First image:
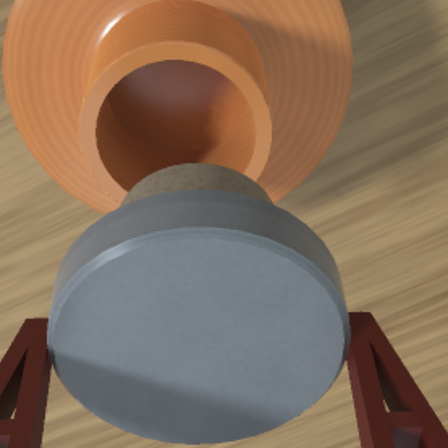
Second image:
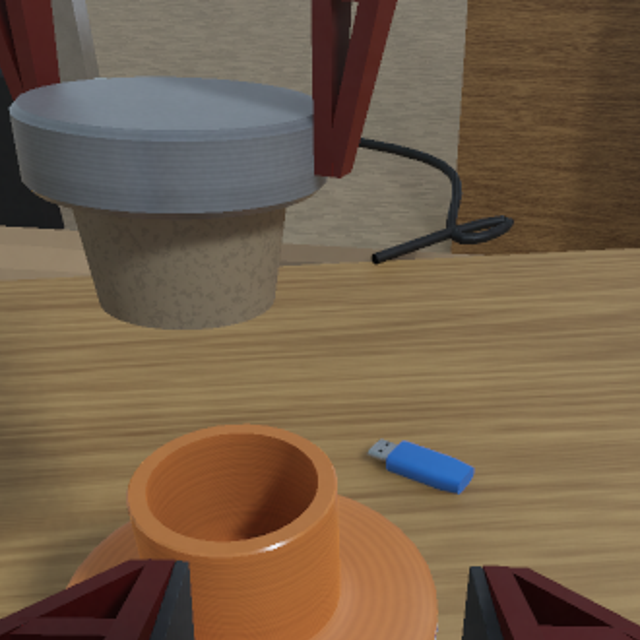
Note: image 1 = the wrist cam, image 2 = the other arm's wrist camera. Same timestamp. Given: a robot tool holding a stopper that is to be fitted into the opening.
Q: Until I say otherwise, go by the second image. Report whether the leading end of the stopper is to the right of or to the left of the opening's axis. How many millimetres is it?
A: Left, 2.7 mm
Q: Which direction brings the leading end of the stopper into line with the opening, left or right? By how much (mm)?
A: Right, 2.7 mm
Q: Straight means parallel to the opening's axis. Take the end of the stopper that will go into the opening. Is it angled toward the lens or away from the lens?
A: Toward the lens
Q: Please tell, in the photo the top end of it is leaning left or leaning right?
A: right
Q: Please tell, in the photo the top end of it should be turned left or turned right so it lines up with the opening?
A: left
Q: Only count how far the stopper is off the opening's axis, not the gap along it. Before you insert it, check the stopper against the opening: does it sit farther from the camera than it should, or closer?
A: Farther
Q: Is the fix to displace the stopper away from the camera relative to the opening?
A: No
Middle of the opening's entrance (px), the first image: [175, 136]
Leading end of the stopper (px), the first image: [196, 231]
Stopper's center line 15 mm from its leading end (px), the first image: [197, 293]
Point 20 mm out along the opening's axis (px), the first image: [174, 184]
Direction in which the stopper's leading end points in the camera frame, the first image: [-0.01, -0.63, 0.77]
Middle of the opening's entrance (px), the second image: [232, 483]
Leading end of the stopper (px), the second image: [188, 297]
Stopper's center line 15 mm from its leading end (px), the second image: [179, 193]
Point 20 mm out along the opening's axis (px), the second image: [219, 387]
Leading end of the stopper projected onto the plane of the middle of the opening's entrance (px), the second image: [215, 475]
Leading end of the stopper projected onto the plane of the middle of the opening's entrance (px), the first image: [196, 141]
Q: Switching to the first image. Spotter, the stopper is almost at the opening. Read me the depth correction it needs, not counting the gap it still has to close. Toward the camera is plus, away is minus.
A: +0.9 mm
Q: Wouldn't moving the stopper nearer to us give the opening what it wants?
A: Yes
